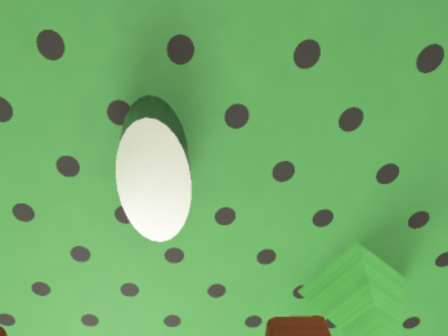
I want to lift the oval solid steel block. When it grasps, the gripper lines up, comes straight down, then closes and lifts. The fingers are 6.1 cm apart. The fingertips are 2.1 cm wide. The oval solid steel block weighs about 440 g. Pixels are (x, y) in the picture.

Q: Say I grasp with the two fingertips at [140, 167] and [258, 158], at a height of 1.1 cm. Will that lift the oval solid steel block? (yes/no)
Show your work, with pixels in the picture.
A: Way in: a finger hits the oval solid steel block at [115, 166].
Answer: no
